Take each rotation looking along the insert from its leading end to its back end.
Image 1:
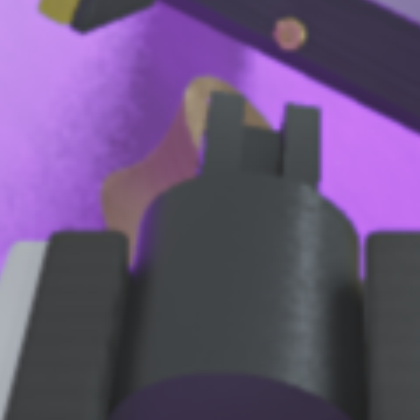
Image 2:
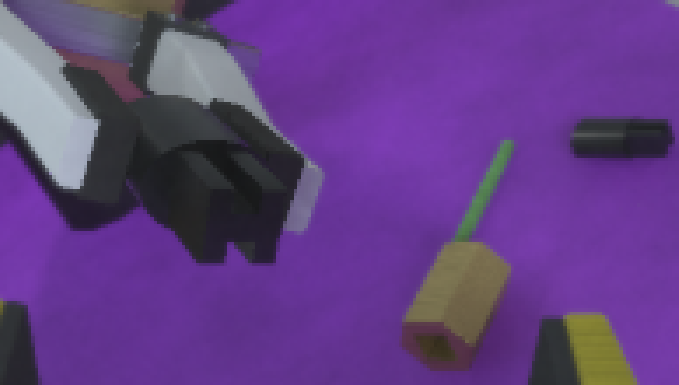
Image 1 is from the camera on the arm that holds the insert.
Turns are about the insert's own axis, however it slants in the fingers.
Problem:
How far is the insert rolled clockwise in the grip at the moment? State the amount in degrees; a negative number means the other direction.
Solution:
-10

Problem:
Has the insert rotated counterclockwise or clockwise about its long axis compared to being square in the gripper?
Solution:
counterclockwise

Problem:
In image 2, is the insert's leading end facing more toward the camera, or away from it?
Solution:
toward
